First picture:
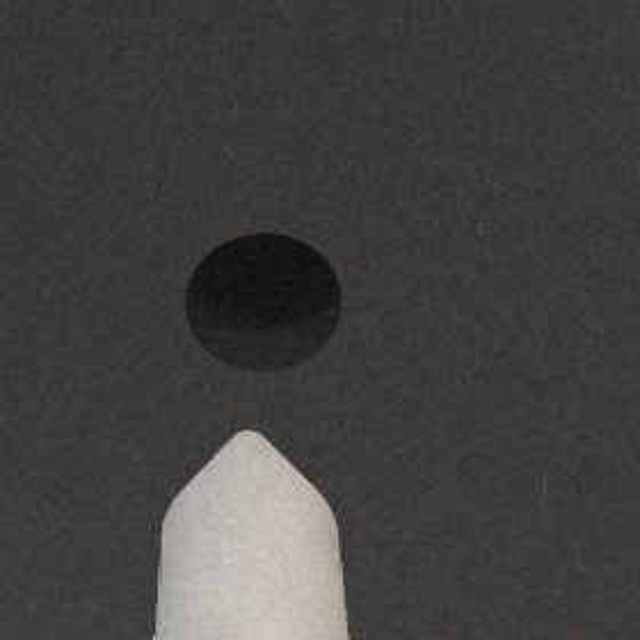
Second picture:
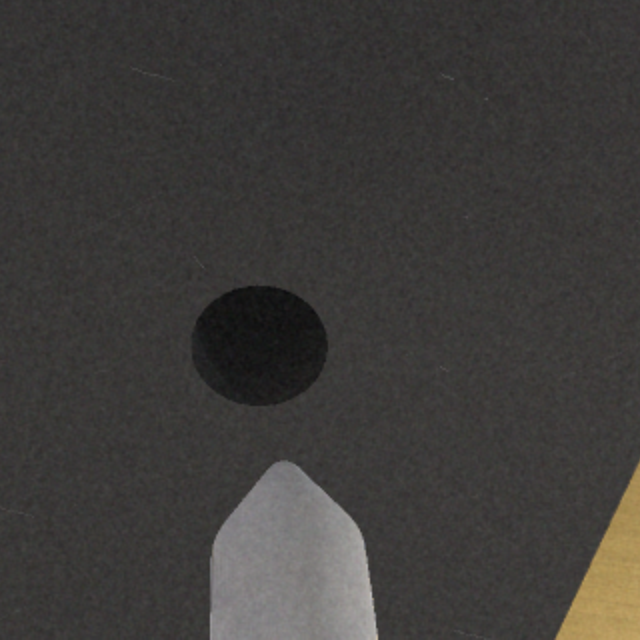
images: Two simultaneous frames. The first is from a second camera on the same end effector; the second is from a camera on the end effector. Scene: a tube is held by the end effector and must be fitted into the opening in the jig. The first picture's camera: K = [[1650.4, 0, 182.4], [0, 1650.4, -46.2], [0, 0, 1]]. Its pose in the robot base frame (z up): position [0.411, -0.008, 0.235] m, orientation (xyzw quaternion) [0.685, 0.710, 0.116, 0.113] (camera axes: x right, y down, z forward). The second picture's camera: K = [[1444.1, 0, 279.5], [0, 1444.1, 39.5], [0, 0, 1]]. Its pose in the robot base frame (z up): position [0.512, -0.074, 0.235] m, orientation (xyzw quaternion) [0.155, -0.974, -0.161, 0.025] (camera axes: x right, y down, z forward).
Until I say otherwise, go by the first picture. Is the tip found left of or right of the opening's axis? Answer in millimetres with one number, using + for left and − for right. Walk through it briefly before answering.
Tip at (248,448), opening at (263,303)
Gap along the axis ≈ 24.8 mm
Pushed straight in, it lands at (238,284)
Its miss has a component of 23.7 px left
Scale that way ≈ 10.92 px/mm
Offset = 23.7 / 10.92 = 2.2 mm
So: 2.2

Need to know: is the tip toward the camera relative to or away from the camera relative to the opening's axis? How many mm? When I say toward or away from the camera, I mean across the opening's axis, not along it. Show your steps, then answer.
The first picture: tip at (248,448), opening at (263,303)
The second picture: tip at (283,476), opening at (259,346)
Let g be the gap along the axis, d the offset away from the first picture's camera, and s the offset to the right in the first picture
s ≈ -2.2 mm
In the first picture it looks 10.8 mm out along the axis: 0.51 g + 0.86 d + 0.01 s = 10.8
In the second picture it looks 11.1 mm out along the axis: 0.51 g - 0.15 d + 0.85 s = 11.1
Solving: g = 24.8 mm, d = -2.1 mm
So: Toward, 2.1 mm

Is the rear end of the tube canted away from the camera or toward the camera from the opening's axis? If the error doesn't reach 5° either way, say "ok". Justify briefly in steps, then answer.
If it were straight, the tube would be seen about 35° from end-on
It's seen about 34° from end-on
Its rear end leans 35 - 34 = 1° toward the camera, so its tip points away from the camera
So: ok

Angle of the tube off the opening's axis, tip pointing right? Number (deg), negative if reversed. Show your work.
Tip at (248,448)
10 mm back along its center line: (249,529)
If it were straight, that would be at (253,532)
The difference has a component of 3.6 px left
At about 14.01 px/mm, that's 3.6 / 14.01 = 0.3 mm
Its rear end leans asin(0.3 / 10) = 2° that way, so its tip points right
So: 2

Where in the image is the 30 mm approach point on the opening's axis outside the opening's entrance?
(281,513)

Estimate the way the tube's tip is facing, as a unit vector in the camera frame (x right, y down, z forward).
[0.03, -0.29, 0.96]

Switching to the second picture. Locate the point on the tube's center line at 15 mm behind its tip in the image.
(290,589)

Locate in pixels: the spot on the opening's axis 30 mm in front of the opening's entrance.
(254,530)

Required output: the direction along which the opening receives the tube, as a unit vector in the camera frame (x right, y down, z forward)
[0.00, -0.32, 0.95]

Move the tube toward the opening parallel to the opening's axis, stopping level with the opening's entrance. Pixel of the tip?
(283,332)

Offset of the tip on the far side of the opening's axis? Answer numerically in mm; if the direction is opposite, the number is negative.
-1.7

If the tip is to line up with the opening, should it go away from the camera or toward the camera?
Away
